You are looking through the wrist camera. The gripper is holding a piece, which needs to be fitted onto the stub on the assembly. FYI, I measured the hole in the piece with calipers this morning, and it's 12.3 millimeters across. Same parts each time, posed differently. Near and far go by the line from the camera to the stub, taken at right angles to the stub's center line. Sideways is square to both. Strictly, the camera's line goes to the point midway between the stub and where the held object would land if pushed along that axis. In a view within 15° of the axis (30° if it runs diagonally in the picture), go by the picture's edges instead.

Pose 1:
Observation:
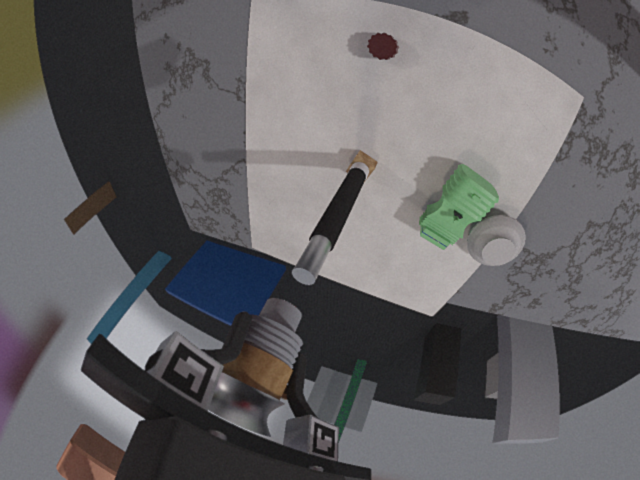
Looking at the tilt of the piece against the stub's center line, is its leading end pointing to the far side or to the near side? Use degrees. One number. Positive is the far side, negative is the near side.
-1
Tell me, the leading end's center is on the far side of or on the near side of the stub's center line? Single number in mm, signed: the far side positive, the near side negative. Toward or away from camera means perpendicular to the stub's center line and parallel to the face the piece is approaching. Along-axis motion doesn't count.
1.5
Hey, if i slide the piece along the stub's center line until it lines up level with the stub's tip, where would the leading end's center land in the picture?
(301, 277)

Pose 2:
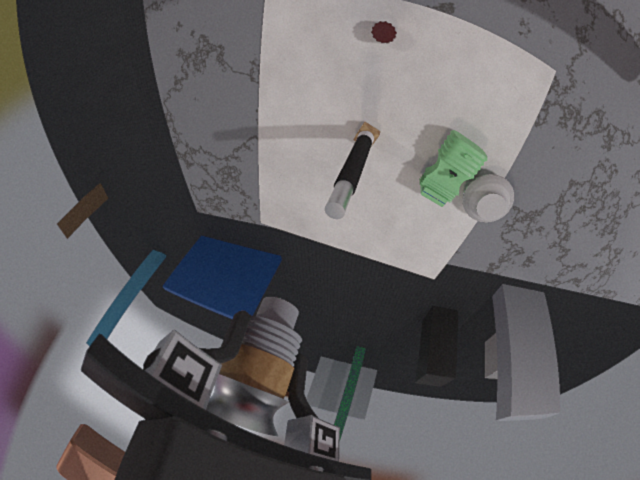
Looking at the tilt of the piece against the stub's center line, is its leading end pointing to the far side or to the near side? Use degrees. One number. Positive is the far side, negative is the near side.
-1
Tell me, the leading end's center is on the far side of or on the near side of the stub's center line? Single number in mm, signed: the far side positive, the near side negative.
9.7
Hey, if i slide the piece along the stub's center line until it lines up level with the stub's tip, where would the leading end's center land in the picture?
(321, 219)

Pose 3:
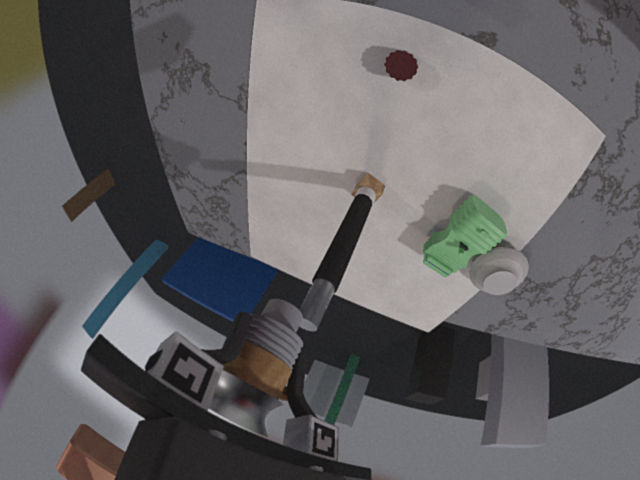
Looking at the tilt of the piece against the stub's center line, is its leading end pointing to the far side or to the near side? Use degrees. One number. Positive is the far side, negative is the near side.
2
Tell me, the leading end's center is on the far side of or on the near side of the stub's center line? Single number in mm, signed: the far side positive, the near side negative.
-7.7
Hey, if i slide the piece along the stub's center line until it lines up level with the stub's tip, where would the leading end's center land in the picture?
(287, 307)

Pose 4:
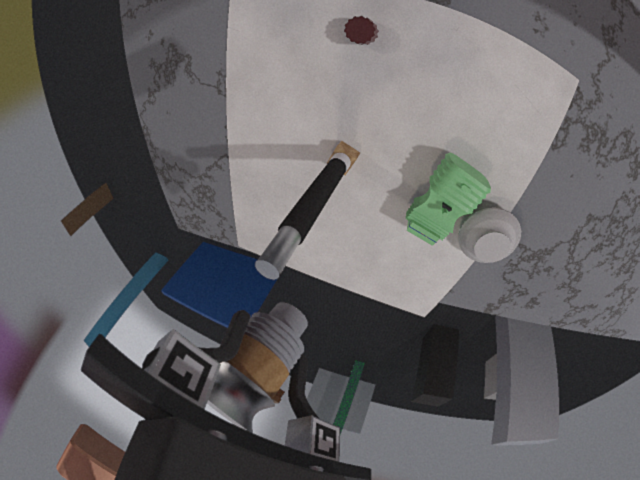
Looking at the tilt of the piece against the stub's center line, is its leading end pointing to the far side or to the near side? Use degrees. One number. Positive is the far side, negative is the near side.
4
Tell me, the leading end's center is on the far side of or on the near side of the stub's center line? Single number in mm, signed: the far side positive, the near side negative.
8.6
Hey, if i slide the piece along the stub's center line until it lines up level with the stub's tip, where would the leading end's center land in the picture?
(299, 300)

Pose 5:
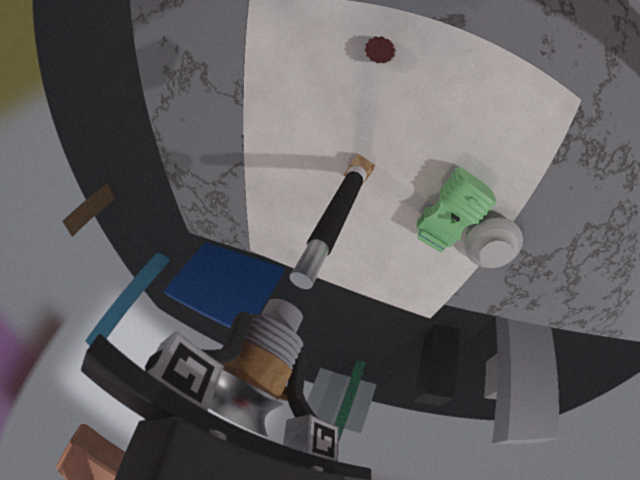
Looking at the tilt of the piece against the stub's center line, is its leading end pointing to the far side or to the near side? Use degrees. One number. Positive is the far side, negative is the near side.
0
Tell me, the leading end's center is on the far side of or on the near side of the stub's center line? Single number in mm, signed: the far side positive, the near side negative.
0.0
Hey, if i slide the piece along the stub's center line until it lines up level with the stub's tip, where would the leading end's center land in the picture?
(301, 280)

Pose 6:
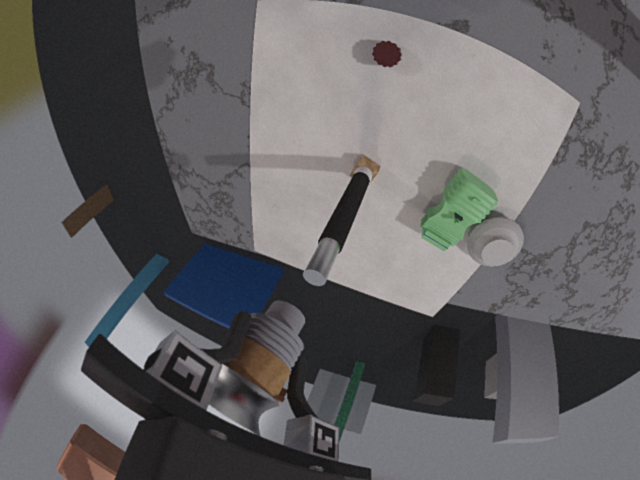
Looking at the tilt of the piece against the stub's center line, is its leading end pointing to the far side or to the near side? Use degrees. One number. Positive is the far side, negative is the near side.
3
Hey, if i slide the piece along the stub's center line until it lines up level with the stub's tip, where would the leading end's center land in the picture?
(307, 276)

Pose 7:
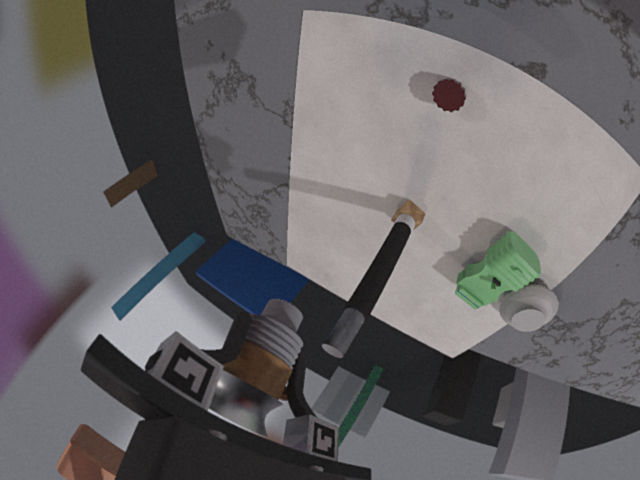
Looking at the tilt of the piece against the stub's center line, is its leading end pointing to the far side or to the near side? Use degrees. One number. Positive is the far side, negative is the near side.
4
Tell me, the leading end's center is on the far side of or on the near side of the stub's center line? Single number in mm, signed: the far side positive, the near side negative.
-15.1
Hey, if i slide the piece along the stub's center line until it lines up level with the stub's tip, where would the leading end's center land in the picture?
(287, 307)

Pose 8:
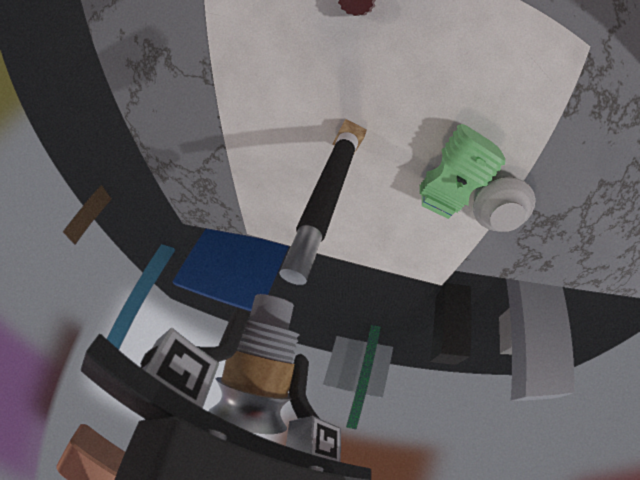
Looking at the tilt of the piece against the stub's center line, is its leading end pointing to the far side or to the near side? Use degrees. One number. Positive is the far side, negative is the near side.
-8
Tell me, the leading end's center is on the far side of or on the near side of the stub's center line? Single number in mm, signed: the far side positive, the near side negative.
7.0
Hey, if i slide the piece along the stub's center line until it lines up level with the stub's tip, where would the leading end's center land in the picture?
(282, 280)
